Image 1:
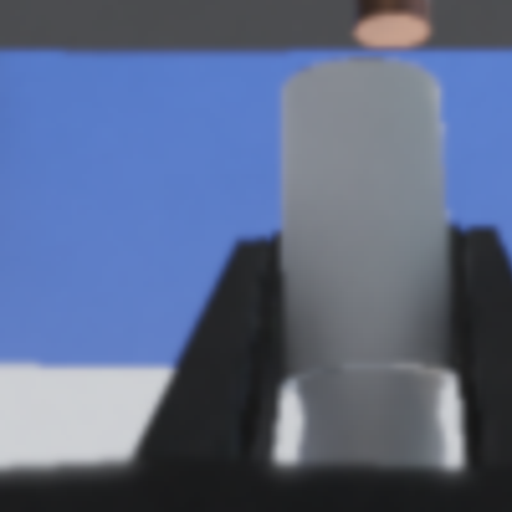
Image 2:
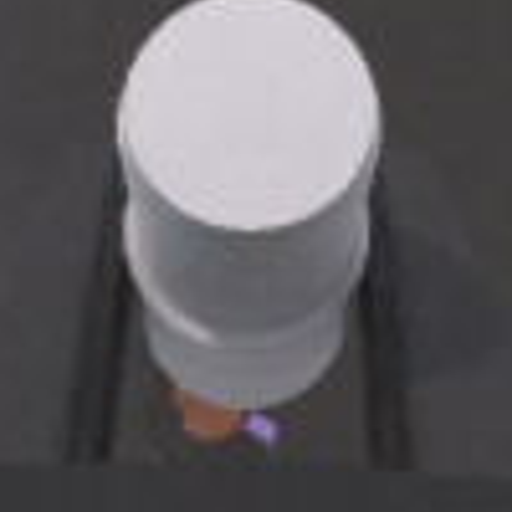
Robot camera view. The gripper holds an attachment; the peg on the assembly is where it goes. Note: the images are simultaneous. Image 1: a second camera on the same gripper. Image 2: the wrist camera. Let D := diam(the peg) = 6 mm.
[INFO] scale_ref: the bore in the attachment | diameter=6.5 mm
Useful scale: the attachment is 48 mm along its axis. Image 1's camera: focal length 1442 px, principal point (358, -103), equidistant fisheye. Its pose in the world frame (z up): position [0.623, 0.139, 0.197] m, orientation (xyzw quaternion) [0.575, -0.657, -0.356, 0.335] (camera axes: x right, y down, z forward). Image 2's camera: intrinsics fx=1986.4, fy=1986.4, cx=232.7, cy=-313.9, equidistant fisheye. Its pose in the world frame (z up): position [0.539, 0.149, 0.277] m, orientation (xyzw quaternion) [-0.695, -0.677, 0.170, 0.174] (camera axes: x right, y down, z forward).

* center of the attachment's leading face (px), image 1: (360, 88)
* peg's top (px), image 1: (392, 31)
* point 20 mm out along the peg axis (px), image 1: (402, 259)
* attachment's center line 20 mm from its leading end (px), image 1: (368, 326)
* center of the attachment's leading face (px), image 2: (244, 311)
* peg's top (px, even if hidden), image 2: (202, 305)
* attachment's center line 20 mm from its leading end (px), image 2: (246, 248)
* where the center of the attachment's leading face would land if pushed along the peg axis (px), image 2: (243, 326)
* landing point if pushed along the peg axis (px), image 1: (358, 26)
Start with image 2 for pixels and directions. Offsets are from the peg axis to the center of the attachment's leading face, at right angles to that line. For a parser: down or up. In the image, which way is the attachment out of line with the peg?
down
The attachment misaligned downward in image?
Yes
